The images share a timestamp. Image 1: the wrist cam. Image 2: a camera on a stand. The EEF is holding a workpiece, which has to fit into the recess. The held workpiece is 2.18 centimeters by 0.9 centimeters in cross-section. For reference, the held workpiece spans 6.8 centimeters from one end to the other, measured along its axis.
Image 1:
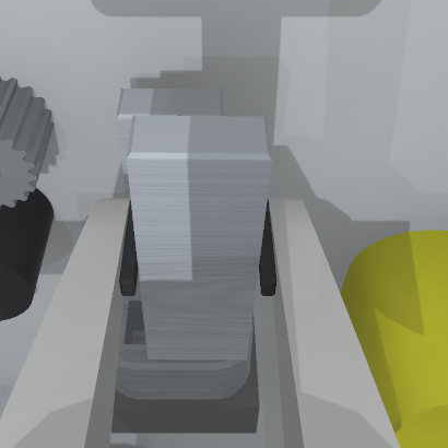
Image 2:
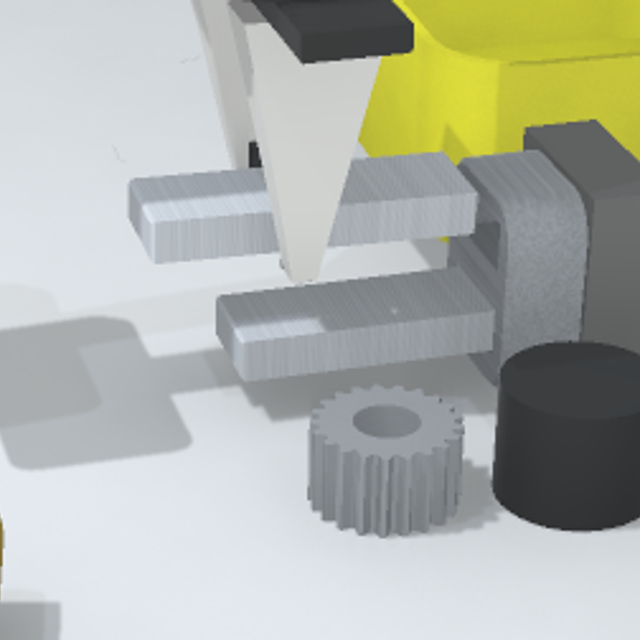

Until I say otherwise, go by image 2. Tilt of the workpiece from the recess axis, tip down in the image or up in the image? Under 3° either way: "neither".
neither

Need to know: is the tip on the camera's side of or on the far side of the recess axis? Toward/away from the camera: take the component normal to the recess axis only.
far side

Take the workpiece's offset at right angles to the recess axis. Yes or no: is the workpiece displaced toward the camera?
No
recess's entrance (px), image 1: [175, 321]
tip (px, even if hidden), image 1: [197, 340]
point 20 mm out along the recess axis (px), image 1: [172, 274]
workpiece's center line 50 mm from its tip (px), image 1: [199, 204]
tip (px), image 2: [461, 191]
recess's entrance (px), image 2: [479, 225]
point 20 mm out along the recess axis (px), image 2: [386, 236]
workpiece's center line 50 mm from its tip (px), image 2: [225, 213]
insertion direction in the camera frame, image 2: [0.97, -0.14, 0.19]
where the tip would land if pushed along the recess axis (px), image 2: [471, 190]
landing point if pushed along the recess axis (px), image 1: [197, 345]

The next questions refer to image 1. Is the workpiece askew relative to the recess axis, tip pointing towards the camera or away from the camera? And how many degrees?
away, 1.0°

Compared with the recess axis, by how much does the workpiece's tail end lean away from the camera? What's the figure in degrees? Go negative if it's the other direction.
-1.0
